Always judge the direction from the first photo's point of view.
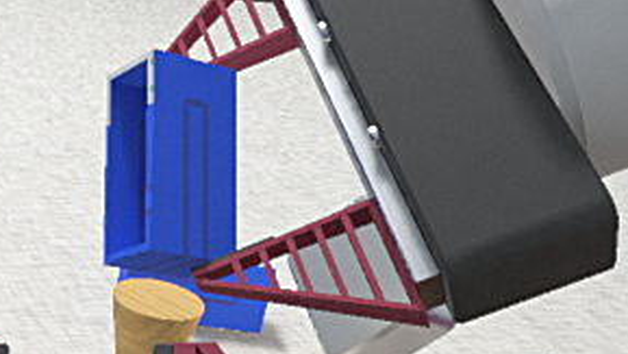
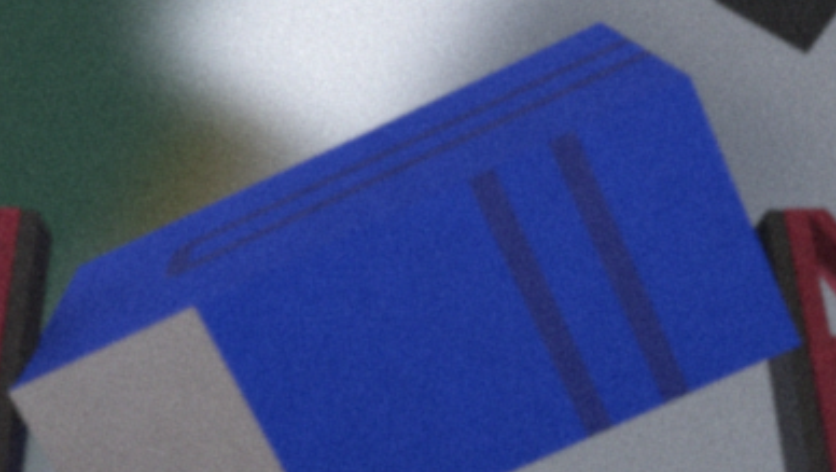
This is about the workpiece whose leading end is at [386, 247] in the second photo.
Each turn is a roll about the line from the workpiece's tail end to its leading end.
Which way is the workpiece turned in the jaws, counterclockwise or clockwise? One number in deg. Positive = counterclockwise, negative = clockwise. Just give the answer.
-25

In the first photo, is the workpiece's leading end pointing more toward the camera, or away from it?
Toward

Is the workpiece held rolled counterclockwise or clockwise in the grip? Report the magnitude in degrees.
Clockwise, 25°
